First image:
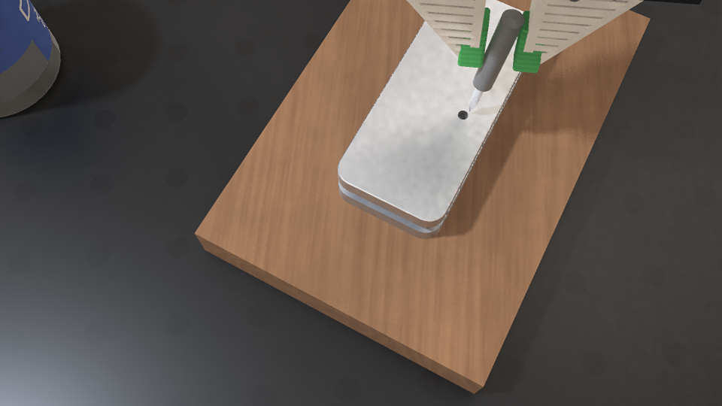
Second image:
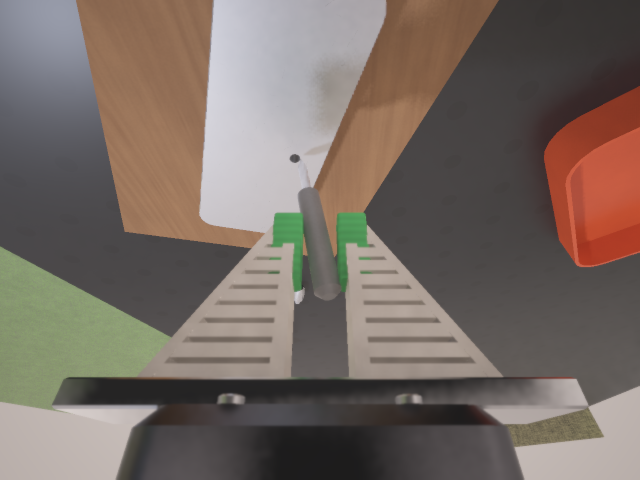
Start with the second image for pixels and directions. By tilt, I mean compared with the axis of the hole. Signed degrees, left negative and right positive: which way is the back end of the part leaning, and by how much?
+5°
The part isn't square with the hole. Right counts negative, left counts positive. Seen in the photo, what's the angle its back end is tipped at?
-5°
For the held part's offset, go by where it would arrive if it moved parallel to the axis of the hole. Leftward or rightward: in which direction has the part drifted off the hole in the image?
Rightward
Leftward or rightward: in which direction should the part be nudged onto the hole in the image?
Leftward
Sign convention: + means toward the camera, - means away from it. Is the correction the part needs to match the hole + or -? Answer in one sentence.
The correction is -.
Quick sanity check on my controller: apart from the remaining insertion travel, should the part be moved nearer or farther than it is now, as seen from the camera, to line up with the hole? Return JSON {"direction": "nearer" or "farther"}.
{"direction": "farther"}
